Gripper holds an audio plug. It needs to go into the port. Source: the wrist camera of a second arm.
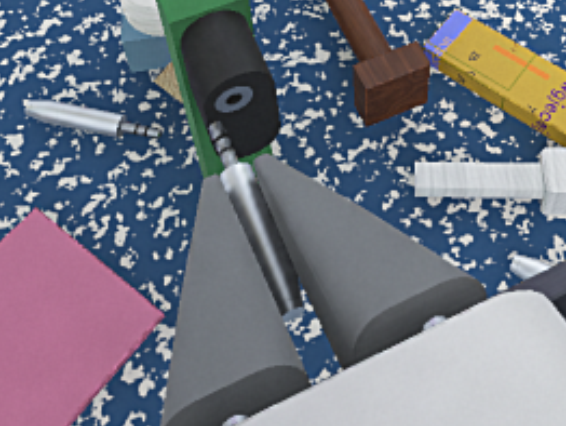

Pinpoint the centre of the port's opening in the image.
(234, 99)

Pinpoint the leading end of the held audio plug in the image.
(215, 124)

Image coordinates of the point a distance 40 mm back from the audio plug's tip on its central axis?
(277, 278)

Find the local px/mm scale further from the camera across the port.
2.4

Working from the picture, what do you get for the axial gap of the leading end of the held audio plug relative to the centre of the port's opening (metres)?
0.0017 m

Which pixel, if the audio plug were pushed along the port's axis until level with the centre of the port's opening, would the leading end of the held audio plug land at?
(213, 119)

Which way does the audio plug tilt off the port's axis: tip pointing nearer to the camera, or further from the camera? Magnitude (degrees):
Further, 1 degree

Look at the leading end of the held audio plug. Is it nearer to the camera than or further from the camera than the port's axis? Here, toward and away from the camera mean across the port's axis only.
Further

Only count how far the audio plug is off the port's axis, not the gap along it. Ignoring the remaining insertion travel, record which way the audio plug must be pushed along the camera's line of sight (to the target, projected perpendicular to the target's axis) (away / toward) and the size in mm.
Toward, 4.2 mm

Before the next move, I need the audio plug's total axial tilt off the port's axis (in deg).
1 degree

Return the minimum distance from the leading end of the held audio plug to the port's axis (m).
0.0074 m
